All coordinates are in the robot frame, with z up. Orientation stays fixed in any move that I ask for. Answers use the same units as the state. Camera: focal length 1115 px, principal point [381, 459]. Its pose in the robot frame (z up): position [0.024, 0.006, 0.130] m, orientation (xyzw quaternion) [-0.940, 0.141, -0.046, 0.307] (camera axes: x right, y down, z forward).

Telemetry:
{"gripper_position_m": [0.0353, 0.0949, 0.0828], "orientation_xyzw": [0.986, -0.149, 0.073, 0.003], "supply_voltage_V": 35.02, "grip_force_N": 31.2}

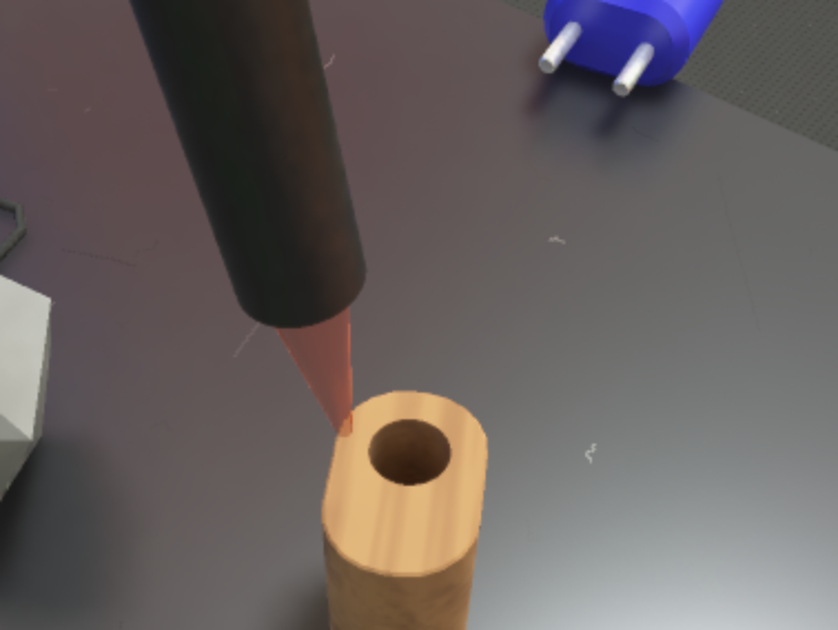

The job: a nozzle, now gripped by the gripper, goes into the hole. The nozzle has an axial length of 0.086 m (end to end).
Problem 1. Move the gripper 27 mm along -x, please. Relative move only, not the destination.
[-0.0270, 0.0000, 0.0000]

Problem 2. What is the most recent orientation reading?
[0.986, -0.149, 0.073, 0.003]
